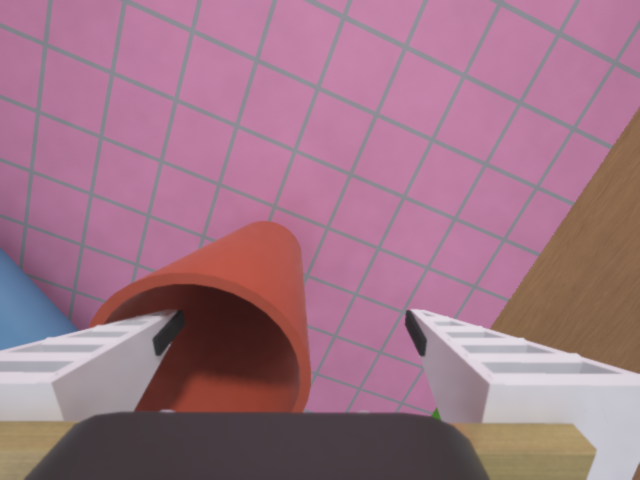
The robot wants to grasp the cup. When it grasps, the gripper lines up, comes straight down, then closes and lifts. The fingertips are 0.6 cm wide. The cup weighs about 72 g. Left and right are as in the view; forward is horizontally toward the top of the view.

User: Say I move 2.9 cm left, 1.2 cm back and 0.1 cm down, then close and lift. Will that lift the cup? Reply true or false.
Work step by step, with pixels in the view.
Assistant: Open fingertips: (113, 343) and (323, 344)
Their height above the table: 9.7 cm
Way in: clear.
The fingers overlap it by 1.6 cm from their tips.
Width at the pads: 7.1 cm
Once gripped, the pads press on it about 5° from head-on.
Weight: about 72 g
Center of mass: (245, 292), 0.4 cm horizontally from the middle of where it's gripped
The pads can hold that.
Answer: true

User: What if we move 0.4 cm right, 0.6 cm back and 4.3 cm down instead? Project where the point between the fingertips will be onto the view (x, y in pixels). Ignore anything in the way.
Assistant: (310, 281)

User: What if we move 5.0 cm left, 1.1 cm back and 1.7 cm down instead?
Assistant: (182, 317)

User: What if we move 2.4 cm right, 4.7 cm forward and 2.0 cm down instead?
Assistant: (360, 179)
